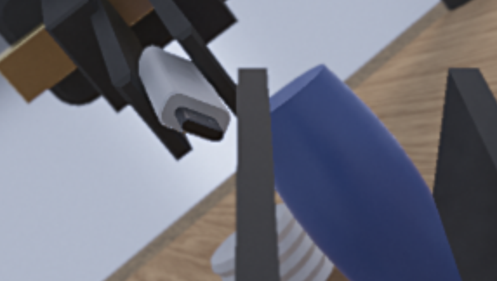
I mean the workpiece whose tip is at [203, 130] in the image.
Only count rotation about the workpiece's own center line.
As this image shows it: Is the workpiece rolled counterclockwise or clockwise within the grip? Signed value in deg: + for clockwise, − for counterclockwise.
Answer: -30
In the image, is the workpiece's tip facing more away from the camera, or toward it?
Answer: toward
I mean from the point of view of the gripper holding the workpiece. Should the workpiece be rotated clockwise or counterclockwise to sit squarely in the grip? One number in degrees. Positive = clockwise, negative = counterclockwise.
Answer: -30
